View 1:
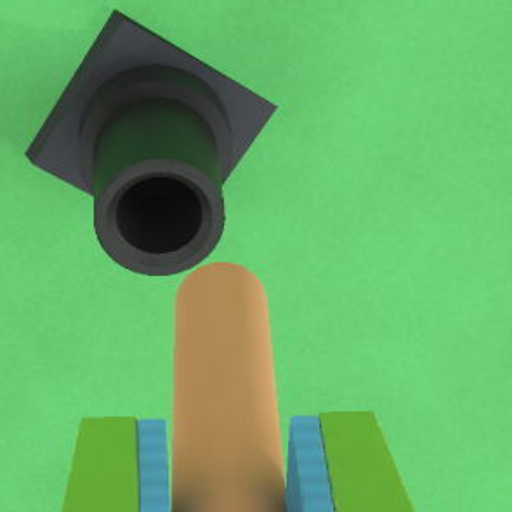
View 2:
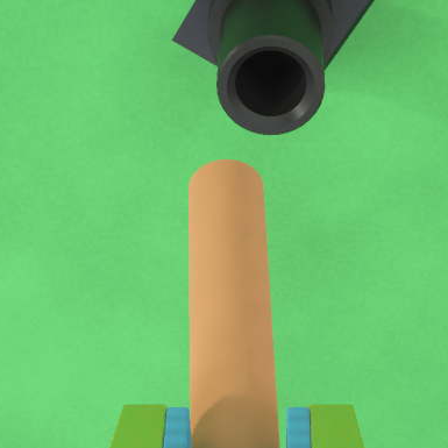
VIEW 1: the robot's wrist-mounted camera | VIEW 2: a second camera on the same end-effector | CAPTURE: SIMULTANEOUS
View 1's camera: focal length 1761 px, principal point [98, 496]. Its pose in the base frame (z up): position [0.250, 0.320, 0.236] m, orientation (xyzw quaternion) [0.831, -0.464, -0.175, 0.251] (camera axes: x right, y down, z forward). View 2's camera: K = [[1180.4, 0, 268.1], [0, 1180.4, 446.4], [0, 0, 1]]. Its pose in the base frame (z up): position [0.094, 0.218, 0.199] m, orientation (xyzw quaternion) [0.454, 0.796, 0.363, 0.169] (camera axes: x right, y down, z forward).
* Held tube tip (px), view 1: [220, 305]
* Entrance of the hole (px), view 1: [159, 220]
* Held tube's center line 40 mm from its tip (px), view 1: [227, 478]
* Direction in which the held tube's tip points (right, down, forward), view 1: [0.05, -0.48, 0.87]
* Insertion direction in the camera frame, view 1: [0.00, -0.61, 0.79]
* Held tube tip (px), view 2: [226, 188]
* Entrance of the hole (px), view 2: [270, 88]
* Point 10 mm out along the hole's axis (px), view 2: [270, 123]
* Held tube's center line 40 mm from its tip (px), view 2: [234, 426]
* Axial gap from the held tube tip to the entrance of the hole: 2.3 cm
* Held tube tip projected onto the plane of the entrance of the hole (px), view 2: [230, 101]
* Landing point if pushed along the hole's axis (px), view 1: [209, 202]
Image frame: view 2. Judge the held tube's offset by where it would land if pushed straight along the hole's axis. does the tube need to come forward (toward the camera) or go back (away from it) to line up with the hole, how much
forward, 2 mm
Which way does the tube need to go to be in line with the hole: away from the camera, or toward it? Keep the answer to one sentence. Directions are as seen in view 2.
It needs to go toward the camera.
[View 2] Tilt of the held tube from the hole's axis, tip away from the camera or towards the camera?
Towards
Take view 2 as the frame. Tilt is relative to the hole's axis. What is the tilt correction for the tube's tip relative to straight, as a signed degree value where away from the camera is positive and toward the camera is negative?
+9°
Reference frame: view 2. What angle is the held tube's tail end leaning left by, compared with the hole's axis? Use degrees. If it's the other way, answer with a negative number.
-3
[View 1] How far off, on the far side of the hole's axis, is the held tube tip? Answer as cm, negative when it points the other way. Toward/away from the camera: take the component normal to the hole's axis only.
-0.2
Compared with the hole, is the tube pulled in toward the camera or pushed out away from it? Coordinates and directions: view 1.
Pulled in
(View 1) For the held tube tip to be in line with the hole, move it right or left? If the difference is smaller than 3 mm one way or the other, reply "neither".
Left
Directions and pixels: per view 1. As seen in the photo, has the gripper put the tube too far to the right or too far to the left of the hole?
It has put it too far to the right.
